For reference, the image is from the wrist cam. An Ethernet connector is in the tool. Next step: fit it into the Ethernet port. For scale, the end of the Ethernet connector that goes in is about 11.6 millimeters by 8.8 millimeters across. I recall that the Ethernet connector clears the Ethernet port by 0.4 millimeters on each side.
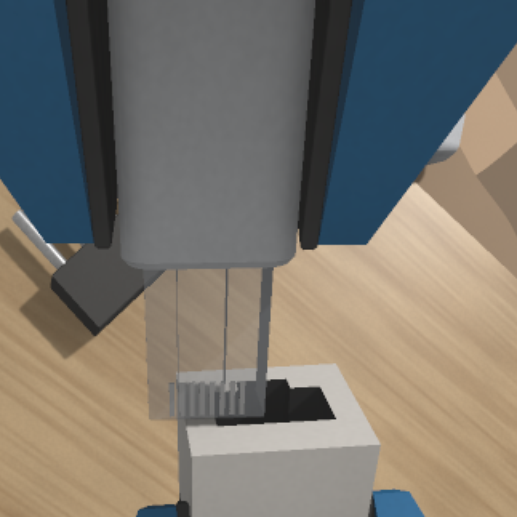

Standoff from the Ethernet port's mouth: 0.5 mm
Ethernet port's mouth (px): x=270, y=405
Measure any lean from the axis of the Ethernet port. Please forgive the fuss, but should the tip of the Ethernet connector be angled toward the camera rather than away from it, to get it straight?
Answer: No
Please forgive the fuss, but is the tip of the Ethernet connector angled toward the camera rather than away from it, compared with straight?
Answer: Yes
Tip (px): x=204, y=406
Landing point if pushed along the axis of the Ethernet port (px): x=204, y=410
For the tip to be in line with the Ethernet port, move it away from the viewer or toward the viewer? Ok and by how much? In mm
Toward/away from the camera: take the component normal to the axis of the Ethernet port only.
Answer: Away, 1.5 mm
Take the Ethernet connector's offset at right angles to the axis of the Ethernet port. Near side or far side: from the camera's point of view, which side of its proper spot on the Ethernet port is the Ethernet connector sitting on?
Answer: Near side
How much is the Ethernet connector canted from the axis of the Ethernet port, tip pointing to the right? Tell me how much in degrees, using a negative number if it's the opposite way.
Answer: 0
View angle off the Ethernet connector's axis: 66°
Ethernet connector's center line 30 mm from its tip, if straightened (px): x=204, y=57
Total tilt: 4°
